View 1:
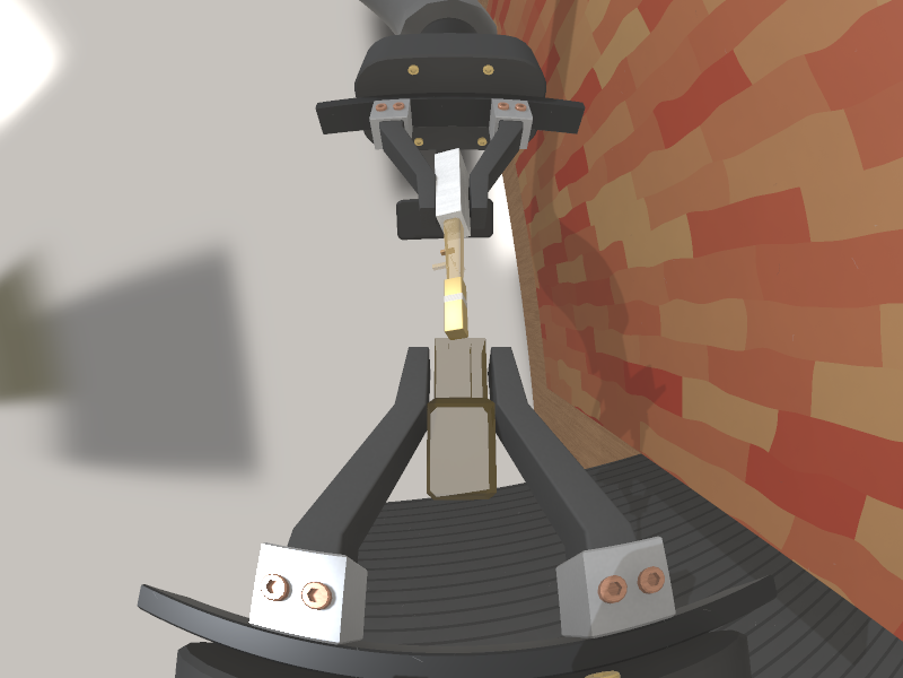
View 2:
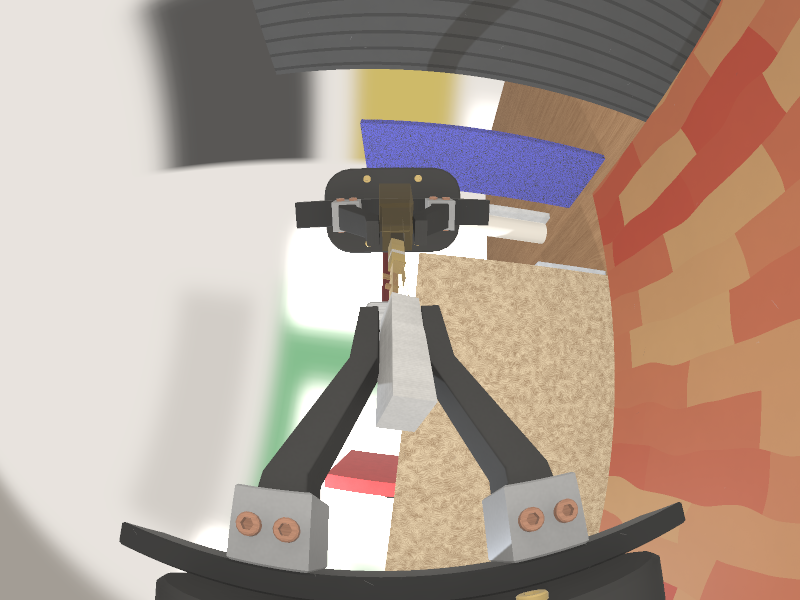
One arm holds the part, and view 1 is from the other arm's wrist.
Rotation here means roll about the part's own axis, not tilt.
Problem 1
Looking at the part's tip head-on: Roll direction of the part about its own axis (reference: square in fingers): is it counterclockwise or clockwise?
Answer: counterclockwise
